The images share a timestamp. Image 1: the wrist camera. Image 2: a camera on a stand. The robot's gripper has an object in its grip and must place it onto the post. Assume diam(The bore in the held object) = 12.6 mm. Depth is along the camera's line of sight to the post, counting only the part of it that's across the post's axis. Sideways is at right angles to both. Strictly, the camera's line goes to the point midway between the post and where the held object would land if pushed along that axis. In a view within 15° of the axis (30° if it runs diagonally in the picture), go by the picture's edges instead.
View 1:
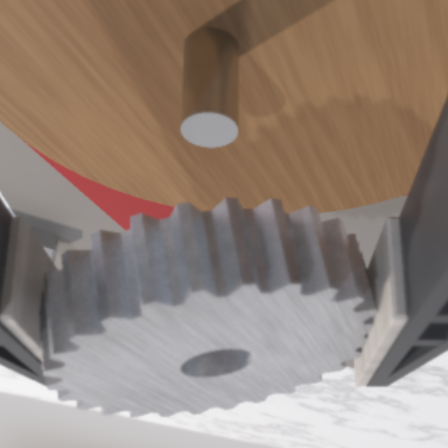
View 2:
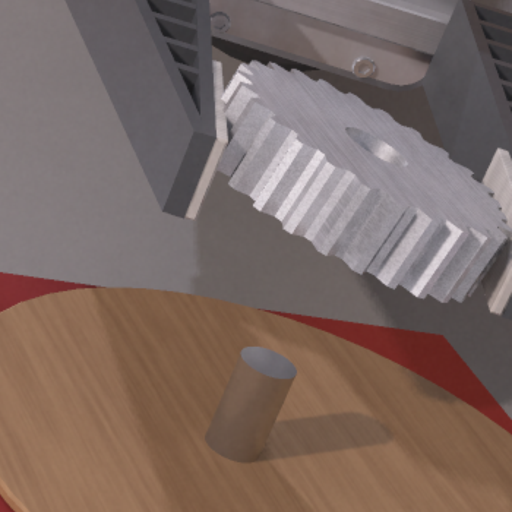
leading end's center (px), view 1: (204, 291)
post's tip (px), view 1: (209, 130)
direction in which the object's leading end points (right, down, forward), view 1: [-0.18, -0.91, 0.36]
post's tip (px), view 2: (268, 362)
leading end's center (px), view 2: (334, 209)
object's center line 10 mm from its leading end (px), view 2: (364, 164)
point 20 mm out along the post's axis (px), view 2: (308, 272)
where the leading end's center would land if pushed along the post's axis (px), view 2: (267, 362)
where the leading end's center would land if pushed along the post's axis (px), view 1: (208, 130)
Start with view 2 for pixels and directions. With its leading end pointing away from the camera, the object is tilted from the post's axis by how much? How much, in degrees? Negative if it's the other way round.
-6
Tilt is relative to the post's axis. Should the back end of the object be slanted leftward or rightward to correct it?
It should be slanted leftward.
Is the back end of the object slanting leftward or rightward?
It slants rightward.
